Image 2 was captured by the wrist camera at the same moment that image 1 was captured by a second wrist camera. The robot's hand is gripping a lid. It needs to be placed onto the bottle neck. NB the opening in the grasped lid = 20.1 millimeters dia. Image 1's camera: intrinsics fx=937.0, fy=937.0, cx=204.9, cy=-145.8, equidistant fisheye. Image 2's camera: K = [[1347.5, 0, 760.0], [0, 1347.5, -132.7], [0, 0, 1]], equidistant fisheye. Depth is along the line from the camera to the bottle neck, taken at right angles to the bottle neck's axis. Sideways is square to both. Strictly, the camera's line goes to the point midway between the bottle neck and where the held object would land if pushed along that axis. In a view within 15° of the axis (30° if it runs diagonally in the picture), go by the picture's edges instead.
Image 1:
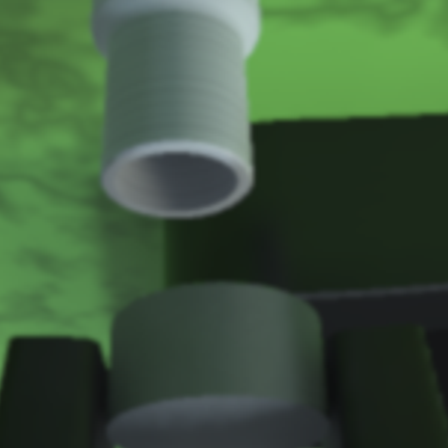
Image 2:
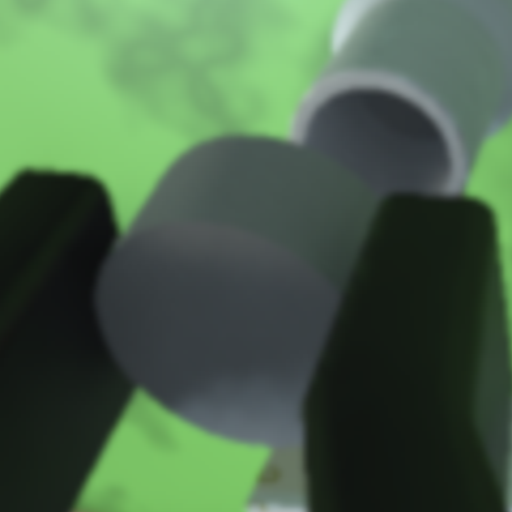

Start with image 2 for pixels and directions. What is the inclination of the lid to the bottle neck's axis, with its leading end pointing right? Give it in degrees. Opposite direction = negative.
-3
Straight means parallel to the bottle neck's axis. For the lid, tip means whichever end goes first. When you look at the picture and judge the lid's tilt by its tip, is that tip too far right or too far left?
The tip is too far left.
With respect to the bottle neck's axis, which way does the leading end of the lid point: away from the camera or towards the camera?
Towards
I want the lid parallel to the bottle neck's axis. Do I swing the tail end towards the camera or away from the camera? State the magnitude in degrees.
Towards, 4 degrees
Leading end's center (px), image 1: (214, 329)
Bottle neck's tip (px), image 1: (176, 183)
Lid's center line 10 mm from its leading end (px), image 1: (217, 411)
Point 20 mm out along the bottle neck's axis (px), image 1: (177, 337)
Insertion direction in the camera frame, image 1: [-0.03, -0.64, 0.77]
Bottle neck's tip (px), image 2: (376, 157)
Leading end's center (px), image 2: (276, 246)
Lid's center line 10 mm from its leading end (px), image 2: (241, 319)
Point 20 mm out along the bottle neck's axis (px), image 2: (318, 265)
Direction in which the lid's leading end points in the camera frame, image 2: [-0.01, -0.35, 0.94]
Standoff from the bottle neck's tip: 18.9 mm
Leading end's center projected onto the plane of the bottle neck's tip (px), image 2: (336, 147)
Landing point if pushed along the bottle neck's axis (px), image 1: (210, 186)
